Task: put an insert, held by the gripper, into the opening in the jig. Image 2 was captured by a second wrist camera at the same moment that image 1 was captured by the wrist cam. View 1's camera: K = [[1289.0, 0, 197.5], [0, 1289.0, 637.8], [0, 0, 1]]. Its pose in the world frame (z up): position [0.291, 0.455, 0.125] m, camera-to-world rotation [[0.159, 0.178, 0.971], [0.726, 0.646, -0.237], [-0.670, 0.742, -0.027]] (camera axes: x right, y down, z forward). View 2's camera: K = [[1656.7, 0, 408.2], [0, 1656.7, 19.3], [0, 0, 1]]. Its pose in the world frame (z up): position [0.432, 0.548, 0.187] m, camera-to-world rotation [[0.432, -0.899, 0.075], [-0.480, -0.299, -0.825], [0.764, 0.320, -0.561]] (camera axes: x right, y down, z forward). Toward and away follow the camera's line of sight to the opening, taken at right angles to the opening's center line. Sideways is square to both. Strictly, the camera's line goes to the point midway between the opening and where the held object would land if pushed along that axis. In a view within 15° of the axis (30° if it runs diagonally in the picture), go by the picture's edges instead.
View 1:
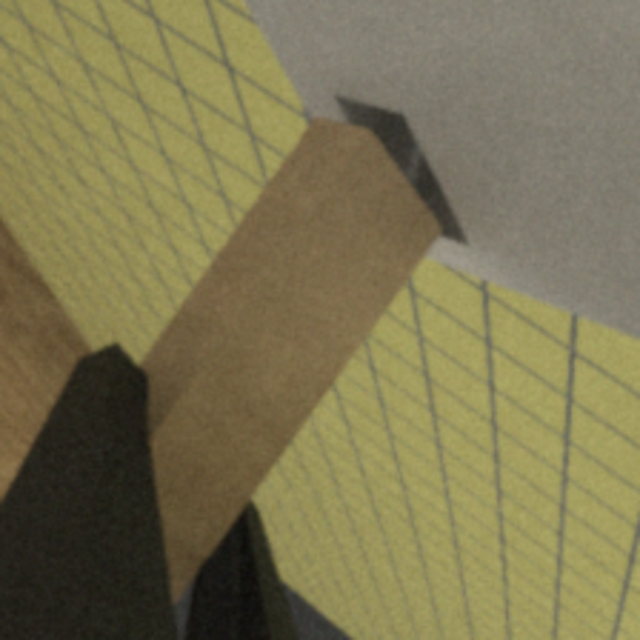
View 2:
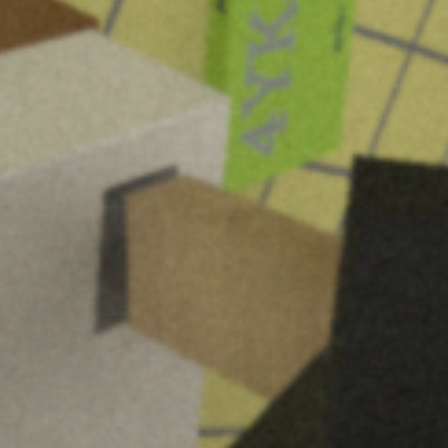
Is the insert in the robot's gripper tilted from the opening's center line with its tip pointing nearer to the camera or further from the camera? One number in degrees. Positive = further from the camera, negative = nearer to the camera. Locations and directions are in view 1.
-3

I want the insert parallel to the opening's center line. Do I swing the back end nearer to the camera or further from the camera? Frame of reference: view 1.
Nearer

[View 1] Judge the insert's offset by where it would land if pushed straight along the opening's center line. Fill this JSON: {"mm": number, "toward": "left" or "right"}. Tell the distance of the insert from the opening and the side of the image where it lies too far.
{"mm": 2, "toward": "left"}

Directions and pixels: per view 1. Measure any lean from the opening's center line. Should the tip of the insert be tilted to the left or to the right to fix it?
The tip should be tilted to the right.

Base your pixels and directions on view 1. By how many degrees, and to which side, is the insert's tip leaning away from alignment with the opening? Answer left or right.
7 degrees, left

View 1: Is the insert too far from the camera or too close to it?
Too far from the camera, by 1 mm.

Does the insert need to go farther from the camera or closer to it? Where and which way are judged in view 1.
Closer to the camera, by 1 mm.
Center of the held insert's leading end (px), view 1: [380, 174]
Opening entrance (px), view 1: [403, 172]
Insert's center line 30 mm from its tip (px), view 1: [207, 417]
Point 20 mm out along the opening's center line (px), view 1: [270, 319]
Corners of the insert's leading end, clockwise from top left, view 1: [315, 116], [370, 129], [443, 229], [389, 213]
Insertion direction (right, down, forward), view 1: [0.67, -0.74, 0.03]
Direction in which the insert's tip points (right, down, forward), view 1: [0.58, -0.81, -0.03]
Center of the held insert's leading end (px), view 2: [158, 251]
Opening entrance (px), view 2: [136, 249]
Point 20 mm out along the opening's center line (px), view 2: [271, 328]
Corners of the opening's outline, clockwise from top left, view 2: [103, 189], [178, 162], [166, 304], [93, 336]
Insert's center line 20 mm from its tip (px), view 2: [289, 311]
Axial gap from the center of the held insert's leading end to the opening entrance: 1 mm
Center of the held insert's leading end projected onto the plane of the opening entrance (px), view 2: [150, 246]
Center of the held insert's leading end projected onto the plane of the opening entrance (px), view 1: [388, 165]

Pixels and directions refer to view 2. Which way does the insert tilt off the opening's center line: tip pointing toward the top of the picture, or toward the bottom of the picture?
Down
